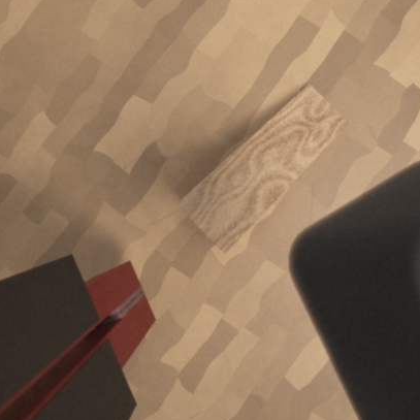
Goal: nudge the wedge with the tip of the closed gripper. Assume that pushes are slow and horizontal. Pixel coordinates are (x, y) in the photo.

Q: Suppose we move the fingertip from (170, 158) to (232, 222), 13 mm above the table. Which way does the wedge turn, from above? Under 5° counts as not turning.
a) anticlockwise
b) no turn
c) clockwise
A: a
